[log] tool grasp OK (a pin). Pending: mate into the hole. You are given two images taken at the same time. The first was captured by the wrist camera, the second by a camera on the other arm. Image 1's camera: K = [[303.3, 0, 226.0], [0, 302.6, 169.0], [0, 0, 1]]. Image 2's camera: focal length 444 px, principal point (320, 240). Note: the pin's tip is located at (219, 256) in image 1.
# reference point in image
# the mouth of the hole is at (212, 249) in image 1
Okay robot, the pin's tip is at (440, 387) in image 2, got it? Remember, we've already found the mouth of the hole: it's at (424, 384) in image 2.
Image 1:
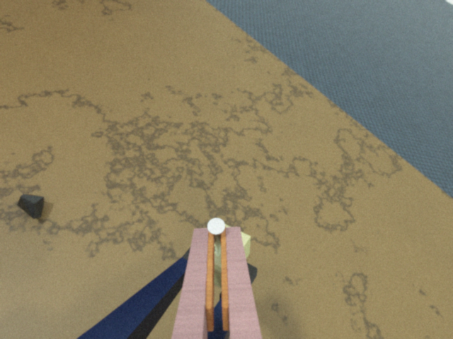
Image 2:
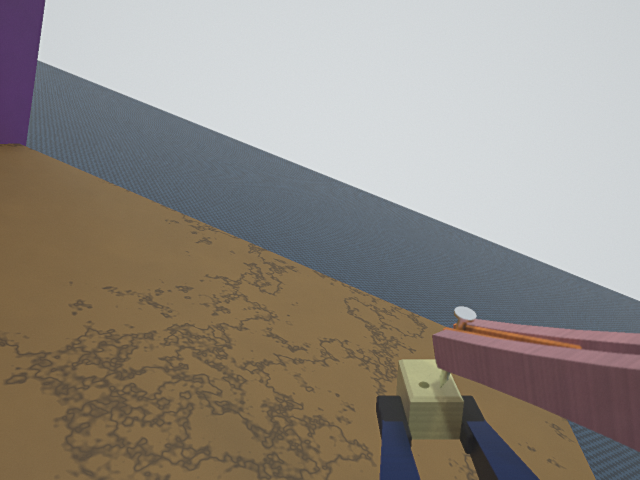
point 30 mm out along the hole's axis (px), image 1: (208, 205)
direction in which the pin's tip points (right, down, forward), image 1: [0.02, 0.59, 0.80]
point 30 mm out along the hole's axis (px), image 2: (431, 303)
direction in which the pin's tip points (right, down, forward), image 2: [-0.11, 0.87, 0.48]
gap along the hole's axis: 0.3 mm
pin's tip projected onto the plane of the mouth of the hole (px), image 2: (440, 388)
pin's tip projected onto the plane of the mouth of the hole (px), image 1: (219, 256)
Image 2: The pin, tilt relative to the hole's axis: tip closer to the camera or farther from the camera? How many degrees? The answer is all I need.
farther, 8°
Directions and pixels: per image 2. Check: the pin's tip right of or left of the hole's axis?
right
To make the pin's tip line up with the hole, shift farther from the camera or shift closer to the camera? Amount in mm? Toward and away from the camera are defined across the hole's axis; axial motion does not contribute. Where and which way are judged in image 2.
farther, 0.2 mm
